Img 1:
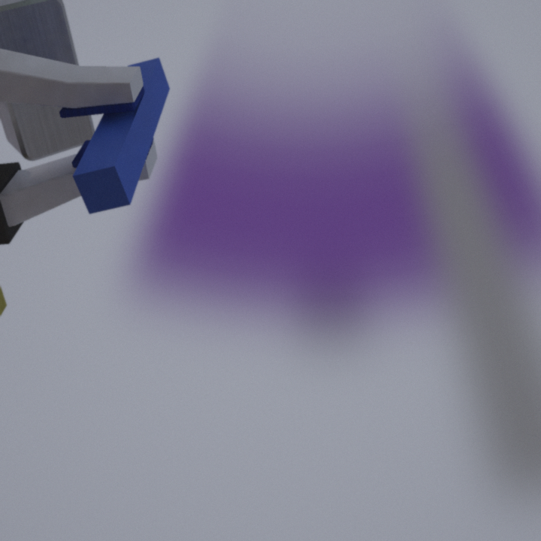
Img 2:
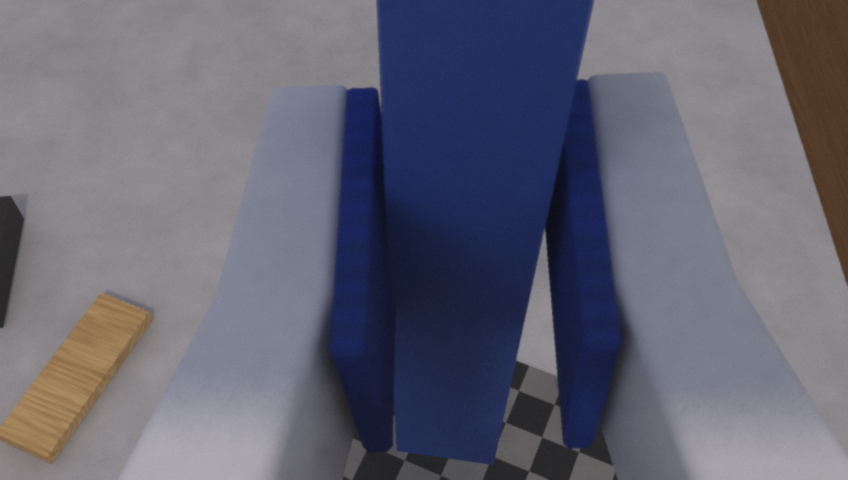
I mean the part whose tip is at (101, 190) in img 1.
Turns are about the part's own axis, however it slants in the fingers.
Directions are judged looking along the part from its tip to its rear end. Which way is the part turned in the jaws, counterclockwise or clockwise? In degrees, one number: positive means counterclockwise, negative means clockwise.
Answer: 8
